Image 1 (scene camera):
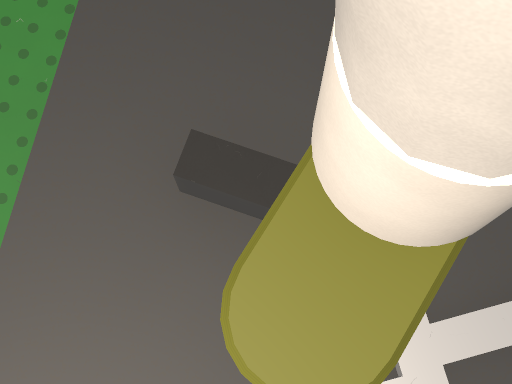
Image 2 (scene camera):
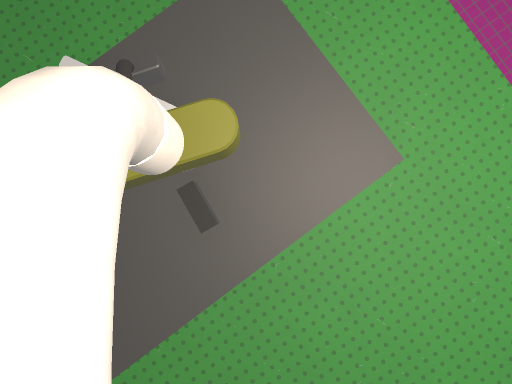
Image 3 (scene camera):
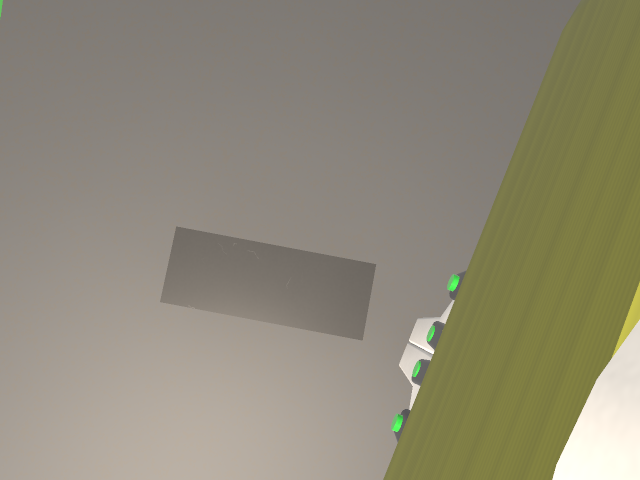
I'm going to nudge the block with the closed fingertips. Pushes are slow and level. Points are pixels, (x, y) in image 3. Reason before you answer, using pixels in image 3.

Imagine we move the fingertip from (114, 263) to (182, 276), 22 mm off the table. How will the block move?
Center of mass: (272, 283)
Looking along the push, its line passes 3 mm right of the center of mass.
That leaves almost no lever to turn it.
Answer: It slides along with almost no turn.
